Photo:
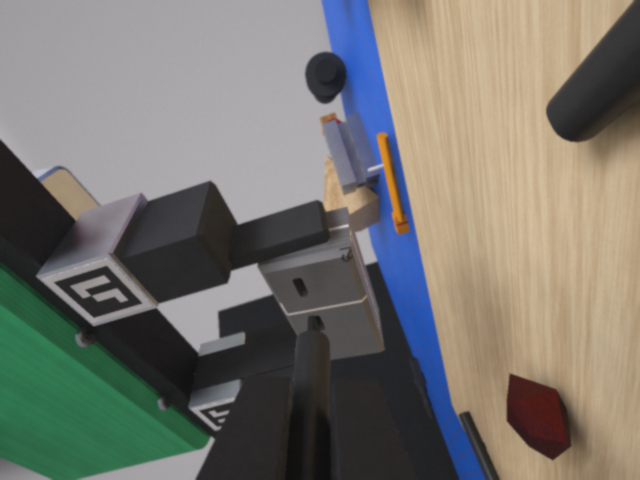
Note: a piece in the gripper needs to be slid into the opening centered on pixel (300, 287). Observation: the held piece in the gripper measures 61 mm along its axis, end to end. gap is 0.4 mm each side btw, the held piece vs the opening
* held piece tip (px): [314, 323]
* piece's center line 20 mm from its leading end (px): [310, 409]
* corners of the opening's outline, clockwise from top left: [291, 279], [301, 277], [310, 295], [300, 297]
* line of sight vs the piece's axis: 51.4°
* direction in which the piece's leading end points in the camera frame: [0.02, -0.62, 0.78]
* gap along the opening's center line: 6.2 mm
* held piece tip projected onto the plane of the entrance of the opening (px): [314, 301]
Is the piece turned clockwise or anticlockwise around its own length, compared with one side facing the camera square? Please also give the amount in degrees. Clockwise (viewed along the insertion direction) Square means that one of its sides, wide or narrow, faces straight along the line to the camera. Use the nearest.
anticlockwise, 16.1°
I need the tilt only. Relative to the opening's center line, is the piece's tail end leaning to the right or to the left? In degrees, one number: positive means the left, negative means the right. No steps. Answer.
0.6
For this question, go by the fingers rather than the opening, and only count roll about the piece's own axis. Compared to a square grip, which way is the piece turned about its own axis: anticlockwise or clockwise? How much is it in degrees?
anticlockwise, 16.1°
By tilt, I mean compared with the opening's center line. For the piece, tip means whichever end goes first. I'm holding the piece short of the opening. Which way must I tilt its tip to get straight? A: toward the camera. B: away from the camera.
A
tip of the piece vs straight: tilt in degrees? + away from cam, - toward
+2.0°
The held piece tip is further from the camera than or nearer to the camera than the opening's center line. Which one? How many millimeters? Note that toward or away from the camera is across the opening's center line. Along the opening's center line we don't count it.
further, 4.9 mm
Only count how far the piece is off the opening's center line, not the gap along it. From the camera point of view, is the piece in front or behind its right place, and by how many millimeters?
Behind, 4.9 mm
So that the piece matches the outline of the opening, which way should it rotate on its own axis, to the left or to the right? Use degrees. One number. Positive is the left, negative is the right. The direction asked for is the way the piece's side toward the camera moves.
2.6
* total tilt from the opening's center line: 2.1°
